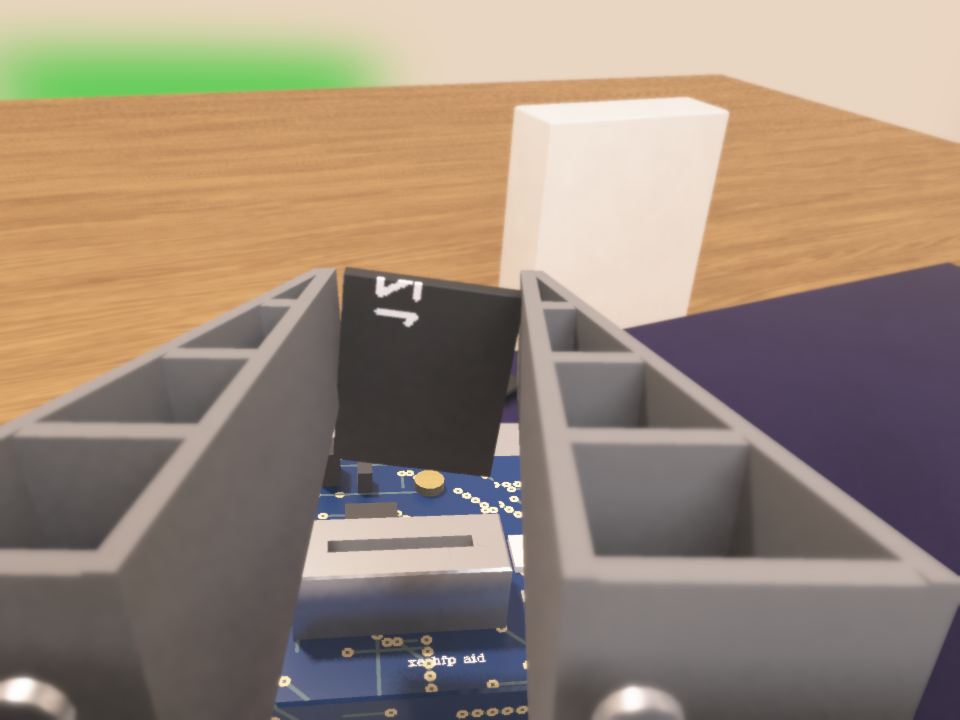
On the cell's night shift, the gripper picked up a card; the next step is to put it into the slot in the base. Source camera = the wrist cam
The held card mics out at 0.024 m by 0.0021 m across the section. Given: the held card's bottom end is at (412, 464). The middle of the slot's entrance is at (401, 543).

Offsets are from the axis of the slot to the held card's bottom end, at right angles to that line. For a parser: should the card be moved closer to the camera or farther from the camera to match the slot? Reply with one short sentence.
It should be moved farther from the camera.
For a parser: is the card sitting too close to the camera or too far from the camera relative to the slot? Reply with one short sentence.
It is too close to the camera.
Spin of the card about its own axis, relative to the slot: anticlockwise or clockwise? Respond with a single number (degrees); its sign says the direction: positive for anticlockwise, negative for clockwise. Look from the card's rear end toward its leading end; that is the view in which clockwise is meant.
-9
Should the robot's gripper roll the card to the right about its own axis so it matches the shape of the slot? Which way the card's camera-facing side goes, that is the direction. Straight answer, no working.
yes
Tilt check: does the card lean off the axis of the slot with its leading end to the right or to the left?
left
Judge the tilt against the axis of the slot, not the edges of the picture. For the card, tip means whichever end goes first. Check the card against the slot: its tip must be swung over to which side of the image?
Right
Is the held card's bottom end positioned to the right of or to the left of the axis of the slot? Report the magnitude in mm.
right, 1.4 mm
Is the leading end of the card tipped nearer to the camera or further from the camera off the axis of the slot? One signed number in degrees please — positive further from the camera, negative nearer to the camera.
4
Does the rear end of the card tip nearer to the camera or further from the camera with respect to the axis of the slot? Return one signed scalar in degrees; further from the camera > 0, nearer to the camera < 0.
-4
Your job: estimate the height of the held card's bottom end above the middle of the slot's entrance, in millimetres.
20.8 mm
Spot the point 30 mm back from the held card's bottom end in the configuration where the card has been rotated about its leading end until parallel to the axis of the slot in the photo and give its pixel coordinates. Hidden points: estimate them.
(418, 285)
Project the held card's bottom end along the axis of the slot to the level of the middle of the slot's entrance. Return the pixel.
(408, 565)
